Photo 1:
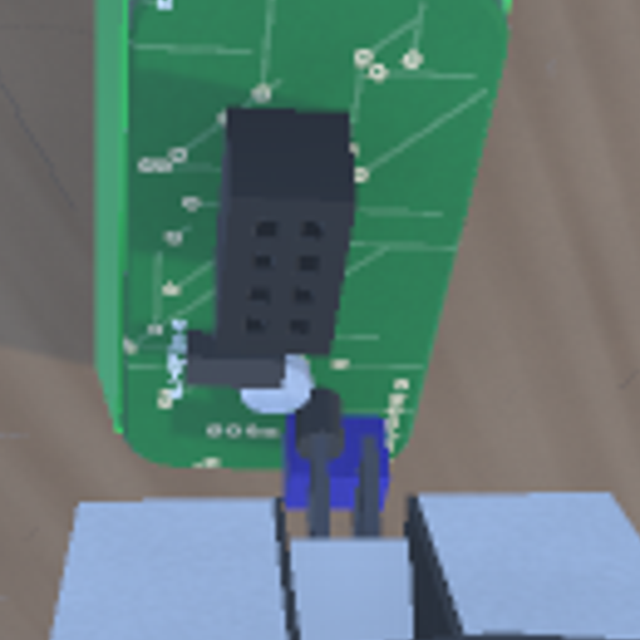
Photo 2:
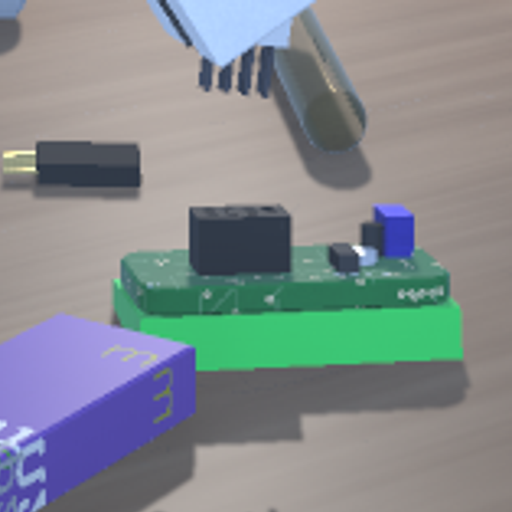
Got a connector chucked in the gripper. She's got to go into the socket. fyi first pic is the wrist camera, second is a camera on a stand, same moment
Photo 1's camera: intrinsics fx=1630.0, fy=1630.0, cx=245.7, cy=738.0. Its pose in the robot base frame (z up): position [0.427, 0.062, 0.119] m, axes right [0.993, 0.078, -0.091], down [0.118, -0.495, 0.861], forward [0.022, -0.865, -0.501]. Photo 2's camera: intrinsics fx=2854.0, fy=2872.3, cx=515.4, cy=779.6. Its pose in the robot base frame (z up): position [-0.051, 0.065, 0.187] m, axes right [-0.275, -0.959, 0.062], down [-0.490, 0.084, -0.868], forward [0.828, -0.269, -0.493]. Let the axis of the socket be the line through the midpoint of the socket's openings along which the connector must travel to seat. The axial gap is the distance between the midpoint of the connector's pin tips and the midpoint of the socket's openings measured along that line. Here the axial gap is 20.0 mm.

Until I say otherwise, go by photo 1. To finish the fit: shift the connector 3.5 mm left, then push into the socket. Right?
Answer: Not yet. Swing the connector's rear end 8 deg to the near side, pivoting on its tip. Roll it 4 deg clockwise, as seen from its rear end. Then make that move, and slide it straight in.

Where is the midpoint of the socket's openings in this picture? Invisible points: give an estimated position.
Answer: (282, 281)

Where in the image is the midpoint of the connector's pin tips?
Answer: (340, 477)

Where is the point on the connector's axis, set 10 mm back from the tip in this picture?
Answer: (343, 599)

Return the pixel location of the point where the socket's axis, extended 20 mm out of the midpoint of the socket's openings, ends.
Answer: (292, 479)

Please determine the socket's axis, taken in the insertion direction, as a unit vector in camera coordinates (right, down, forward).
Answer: [-0.03, -0.87, 0.49]

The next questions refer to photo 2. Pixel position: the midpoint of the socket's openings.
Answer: (240, 211)

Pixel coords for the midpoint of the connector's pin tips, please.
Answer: (233, 92)

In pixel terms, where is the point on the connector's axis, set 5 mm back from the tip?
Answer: (237, 63)

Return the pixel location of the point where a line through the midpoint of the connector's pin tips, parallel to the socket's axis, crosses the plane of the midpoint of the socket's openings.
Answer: (234, 207)

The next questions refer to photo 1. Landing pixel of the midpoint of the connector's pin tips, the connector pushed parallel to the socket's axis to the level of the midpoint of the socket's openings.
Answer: (326, 279)
